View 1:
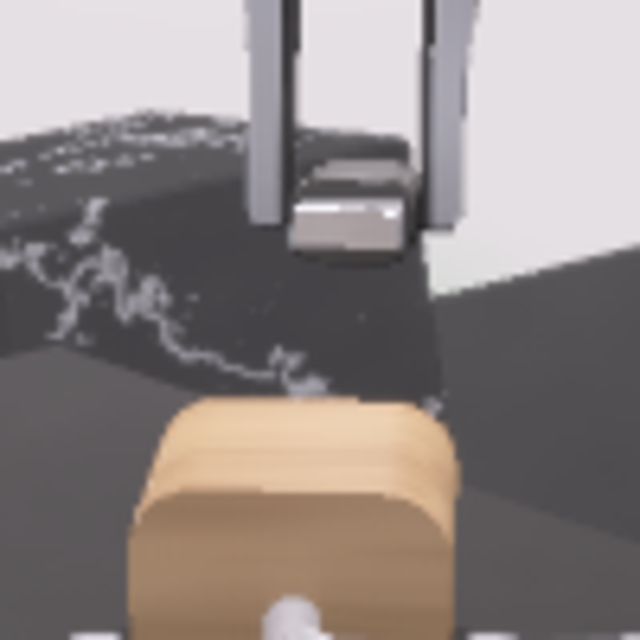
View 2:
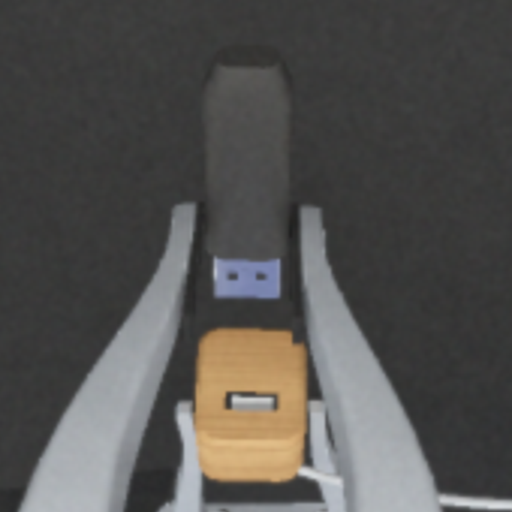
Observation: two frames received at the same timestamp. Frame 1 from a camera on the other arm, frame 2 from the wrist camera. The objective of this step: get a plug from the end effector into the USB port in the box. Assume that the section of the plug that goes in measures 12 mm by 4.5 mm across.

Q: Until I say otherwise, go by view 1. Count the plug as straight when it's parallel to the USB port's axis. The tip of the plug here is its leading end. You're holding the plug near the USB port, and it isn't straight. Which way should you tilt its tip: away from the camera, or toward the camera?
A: away

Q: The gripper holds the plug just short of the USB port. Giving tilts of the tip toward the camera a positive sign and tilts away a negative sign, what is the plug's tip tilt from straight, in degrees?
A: +12°

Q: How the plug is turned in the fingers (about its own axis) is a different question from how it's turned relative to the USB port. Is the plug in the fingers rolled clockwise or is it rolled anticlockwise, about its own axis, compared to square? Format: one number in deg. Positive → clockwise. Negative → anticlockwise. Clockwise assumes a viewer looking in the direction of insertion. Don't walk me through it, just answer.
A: 0

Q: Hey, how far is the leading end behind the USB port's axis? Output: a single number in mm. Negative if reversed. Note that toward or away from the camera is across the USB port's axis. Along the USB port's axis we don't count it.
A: -7.6

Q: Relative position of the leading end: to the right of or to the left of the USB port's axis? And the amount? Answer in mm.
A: Left, 2.1 mm
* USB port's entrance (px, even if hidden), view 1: (312, 515)
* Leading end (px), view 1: (346, 230)
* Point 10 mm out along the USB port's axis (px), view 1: (320, 472)
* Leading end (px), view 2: (247, 289)
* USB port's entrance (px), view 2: (251, 401)
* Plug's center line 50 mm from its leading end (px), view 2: (248, 68)
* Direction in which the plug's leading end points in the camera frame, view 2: [-0.02, 0.86, 0.52]
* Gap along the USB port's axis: 61.6 mm
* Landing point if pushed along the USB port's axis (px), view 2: (248, 431)
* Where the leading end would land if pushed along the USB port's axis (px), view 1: (304, 432)
